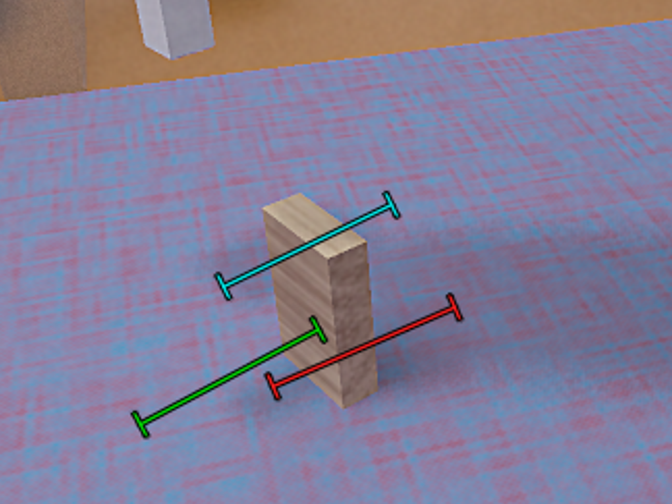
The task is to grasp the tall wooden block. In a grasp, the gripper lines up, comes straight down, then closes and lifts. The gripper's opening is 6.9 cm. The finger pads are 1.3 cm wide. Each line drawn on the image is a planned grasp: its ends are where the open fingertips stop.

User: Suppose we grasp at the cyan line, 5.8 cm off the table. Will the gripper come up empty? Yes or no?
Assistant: No
